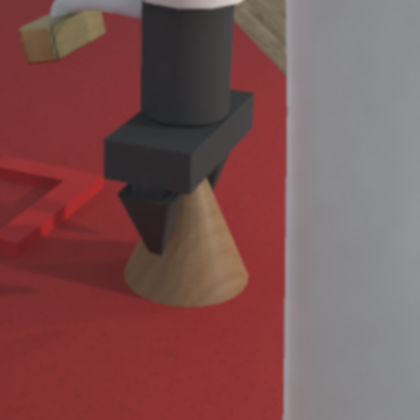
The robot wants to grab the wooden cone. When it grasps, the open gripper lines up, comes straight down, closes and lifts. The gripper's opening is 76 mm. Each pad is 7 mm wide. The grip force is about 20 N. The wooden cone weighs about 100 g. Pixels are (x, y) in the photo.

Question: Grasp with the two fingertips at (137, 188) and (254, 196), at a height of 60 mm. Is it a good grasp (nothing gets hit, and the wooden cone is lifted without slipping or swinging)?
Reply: Yes.
